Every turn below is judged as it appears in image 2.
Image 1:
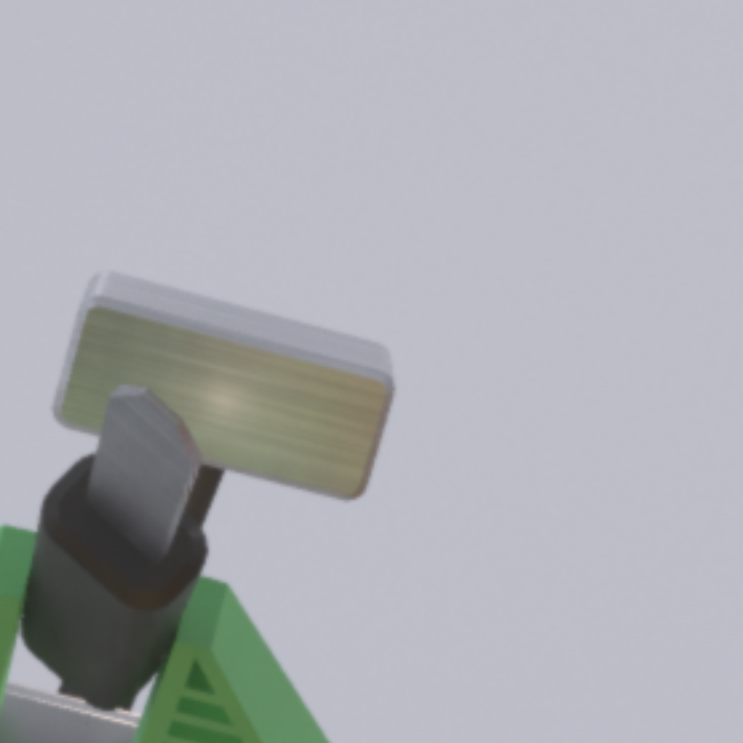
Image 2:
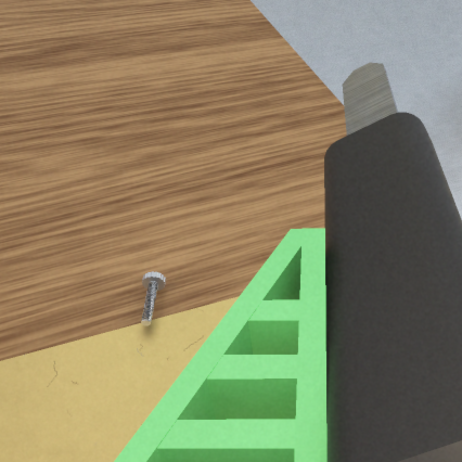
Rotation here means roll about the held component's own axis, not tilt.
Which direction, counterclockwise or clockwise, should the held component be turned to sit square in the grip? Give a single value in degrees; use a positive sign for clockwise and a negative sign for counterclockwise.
27

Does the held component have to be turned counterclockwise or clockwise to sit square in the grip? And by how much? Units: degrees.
Clockwise, 27°
